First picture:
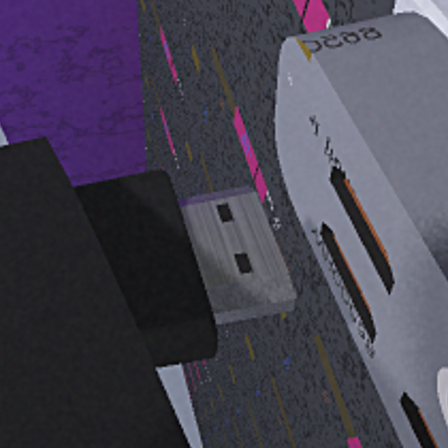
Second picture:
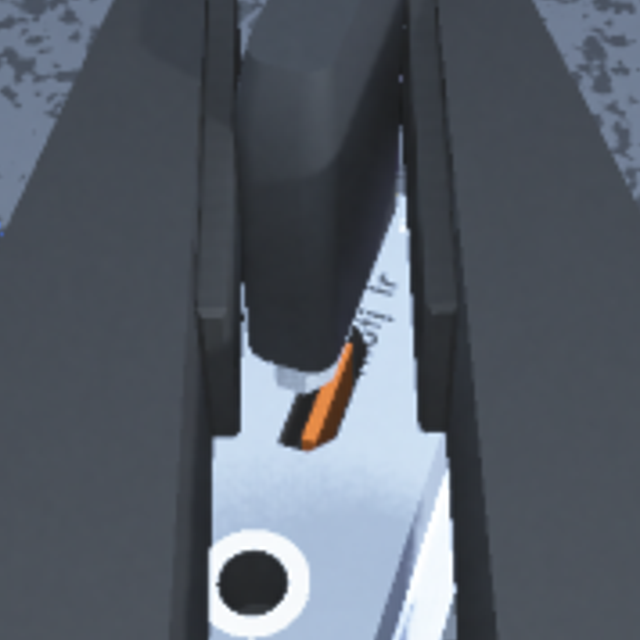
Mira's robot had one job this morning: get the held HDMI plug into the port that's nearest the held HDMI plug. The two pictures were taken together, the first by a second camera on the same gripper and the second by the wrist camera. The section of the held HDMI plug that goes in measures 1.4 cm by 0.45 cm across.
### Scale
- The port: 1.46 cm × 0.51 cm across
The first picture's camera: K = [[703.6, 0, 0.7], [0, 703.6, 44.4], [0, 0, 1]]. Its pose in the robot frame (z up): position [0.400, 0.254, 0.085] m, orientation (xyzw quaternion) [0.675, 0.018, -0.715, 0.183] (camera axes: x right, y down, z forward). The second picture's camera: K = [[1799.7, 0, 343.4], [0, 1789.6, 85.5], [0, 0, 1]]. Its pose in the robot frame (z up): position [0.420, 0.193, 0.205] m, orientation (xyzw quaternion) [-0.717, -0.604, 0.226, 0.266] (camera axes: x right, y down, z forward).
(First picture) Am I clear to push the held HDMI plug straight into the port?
Yes. It's lined up and straight, so slide it straight in.
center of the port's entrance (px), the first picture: [360, 222]
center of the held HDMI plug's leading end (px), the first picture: [272, 240]
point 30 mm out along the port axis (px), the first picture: [89, 275]
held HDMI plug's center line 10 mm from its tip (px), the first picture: [182, 257]
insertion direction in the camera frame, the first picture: [0.97, -0.22, -0.09]
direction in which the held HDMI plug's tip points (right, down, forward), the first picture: [0.97, -0.22, -0.09]
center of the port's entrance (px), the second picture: [327, 385]
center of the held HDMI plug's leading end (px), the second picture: [325, 330]
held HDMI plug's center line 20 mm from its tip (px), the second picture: [323, 195]
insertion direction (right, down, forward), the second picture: [0.00, 0.65, 0.76]
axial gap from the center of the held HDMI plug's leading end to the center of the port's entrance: 10 mm
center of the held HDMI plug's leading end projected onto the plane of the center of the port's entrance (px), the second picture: [326, 386]
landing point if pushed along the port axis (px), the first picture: [360, 222]
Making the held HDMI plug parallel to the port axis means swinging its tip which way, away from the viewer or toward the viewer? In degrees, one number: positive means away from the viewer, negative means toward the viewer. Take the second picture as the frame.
0.1
